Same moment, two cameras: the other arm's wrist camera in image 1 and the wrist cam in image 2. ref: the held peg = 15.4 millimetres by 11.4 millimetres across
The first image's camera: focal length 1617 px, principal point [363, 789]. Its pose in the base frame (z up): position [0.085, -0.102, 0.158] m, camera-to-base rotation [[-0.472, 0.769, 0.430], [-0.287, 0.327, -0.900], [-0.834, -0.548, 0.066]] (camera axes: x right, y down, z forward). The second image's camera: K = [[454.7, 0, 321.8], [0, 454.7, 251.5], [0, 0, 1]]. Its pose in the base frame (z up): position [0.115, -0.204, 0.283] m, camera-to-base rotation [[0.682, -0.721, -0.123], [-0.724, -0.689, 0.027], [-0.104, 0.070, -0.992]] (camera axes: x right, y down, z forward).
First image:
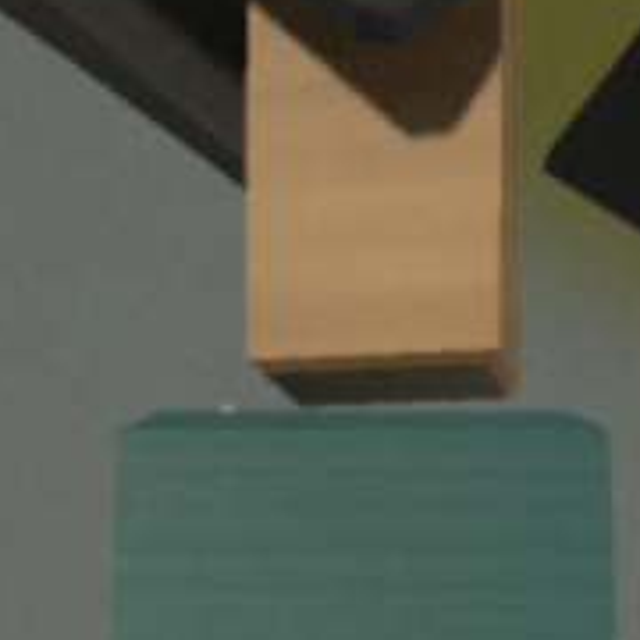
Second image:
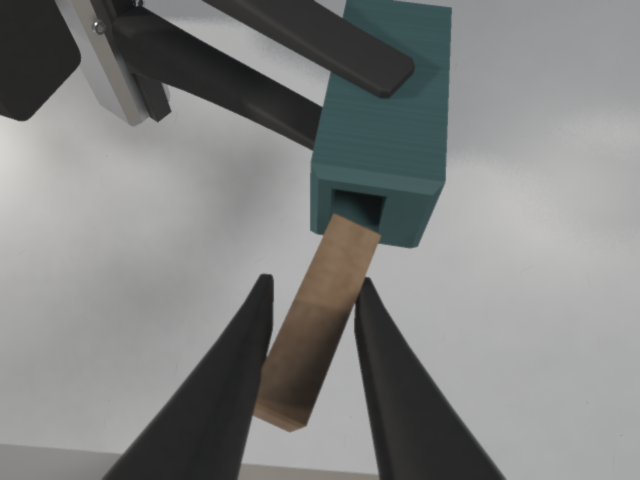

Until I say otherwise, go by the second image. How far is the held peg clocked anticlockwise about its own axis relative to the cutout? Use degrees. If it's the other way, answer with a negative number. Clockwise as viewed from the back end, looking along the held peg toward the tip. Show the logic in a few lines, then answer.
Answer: Across its tip, its midline runs from [330, 228] to [368, 246]
Matched to the cutout, that would run from [329, 230] to [369, 244]
So it's rolled about 11° clockwise
Answer: -11

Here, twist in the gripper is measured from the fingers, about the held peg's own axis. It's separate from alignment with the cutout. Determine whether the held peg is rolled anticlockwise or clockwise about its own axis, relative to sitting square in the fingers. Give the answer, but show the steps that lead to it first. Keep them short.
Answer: Across its tip, its midline runs from [330, 228] to [368, 246]
Square in the fingers, that would run from [329, 230] to [369, 244]
So it's rolled about 11° clockwise
Answer: Clockwise

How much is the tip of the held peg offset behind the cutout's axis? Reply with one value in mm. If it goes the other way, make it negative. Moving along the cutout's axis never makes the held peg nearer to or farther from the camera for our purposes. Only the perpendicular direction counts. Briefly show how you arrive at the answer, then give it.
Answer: The second image: tip at [349, 237], cutout at [356, 213]
The first image: tip at [388, 386], cutout at [353, 471]
Let g be the gap along the axis, d the offset away from the second image's camera, and s the offset to the right in the second image
s ≈ -0.8 mm
In the second image it looks 5.7 mm out along the axis: 0.83 g + 0.56 d = 5.7
In the first image it looks 2.2 mm across the axis (right is positive): 1.0 d = 2.2
Solving: g = 5.4 mm, d = 2.2 mm
Answer: 2.2

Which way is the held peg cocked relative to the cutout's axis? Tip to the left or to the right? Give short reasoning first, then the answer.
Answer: Tip at [349, 237]
30 mm back along its center line: [298, 355]
If it were straight, that would be at [330, 363]
The difference has a component of 32.5 px to the left
At about 4.95 px/mm, that's 32.5 / 4.95 = 6.6 mm
Its back end leans asin(6.6 / 30) = 13° that way, so its tip points to the right
Answer: Right
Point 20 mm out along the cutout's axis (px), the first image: [354, 183]
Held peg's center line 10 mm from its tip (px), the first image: [388, 227]
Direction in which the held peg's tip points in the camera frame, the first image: [0.00, 1.00, 0.03]
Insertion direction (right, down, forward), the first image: [0.00, 0.98, -0.19]
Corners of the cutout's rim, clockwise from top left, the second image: [331, 188], [388, 196], [378, 235], [328, 227]
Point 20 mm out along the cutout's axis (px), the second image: [344, 290]
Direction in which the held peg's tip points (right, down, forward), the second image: [0.37, -0.81, 0.45]
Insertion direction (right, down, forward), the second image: [0.16, -0.86, 0.48]
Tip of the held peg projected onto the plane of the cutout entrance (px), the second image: [352, 218]
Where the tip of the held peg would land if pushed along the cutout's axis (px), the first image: [388, 467]
